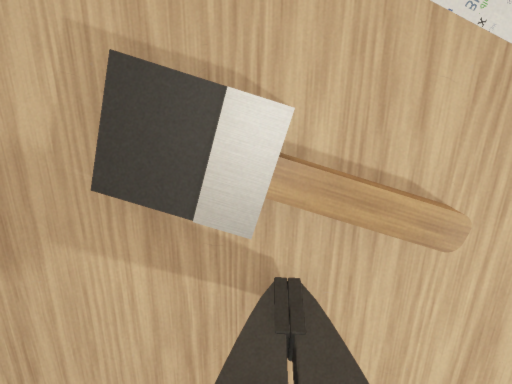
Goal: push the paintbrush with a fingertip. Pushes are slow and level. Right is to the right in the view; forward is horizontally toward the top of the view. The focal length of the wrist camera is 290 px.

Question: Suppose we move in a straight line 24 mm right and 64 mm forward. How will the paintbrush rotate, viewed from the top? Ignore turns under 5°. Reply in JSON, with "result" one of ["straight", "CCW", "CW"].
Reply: {"result": "CCW"}

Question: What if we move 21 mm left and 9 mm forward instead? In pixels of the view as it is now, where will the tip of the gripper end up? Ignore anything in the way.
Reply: [243, 274]

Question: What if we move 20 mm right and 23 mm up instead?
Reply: [339, 328]

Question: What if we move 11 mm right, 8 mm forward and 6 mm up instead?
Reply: [312, 286]

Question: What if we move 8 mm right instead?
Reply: [302, 291]
